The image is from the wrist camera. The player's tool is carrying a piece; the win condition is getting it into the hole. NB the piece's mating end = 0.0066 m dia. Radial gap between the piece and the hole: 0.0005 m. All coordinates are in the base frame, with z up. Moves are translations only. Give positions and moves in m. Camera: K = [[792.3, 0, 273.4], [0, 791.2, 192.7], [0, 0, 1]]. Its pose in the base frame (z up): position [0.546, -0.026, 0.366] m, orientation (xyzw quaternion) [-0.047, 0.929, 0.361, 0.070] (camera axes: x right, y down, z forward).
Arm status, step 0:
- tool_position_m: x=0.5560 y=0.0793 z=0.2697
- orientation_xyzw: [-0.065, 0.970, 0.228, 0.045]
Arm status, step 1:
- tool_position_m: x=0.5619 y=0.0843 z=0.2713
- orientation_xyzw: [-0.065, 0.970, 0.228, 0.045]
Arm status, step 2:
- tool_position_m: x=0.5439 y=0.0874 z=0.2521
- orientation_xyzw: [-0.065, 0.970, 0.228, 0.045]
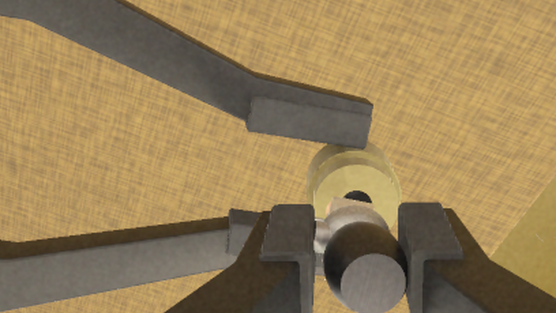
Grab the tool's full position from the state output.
x=0.5439 y=0.0874 z=0.2521
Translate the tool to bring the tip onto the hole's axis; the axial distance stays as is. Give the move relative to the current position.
x=-0.0041 y=0.0004 z=-0.0002
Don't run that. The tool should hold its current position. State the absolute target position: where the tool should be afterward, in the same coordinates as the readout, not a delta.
x=0.5439 y=0.0874 z=0.2521
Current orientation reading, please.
[-0.065, 0.970, 0.228, 0.045]
